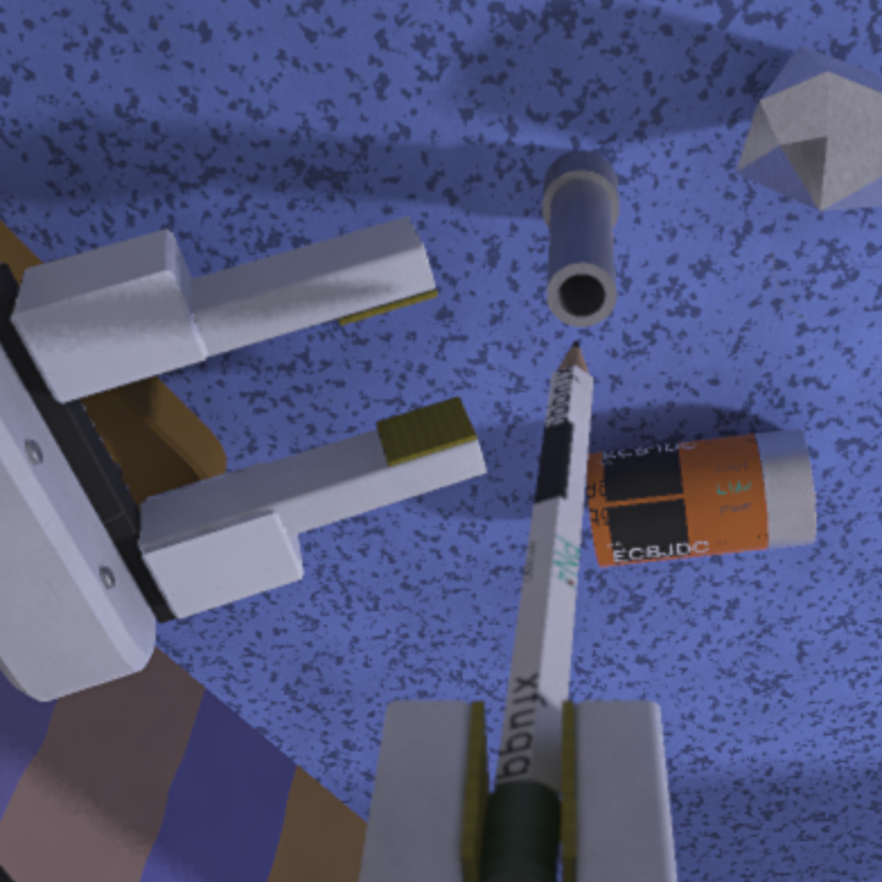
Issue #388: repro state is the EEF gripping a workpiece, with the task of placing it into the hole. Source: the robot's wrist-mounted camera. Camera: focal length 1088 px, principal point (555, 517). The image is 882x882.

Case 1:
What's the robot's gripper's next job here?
Swing the workpiece's back end 3° to the right, pivoting on its leading end. Move the workpiece 1.2 mm to the right and 5.1 mm toward the viewer. Then push it straight in.
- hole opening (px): (581, 295)
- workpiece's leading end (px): (576, 342)
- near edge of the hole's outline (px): (581, 273)
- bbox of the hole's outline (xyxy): [557, 273, 605, 317]
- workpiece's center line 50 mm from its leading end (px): (559, 491)
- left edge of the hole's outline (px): (557, 295)
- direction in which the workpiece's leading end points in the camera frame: [0.07, -0.62, 0.78]
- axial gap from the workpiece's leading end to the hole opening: 10.4 mm
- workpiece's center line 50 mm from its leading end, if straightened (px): (576, 492)
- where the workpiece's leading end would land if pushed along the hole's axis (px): (576, 317)
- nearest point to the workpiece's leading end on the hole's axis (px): (581, 319)
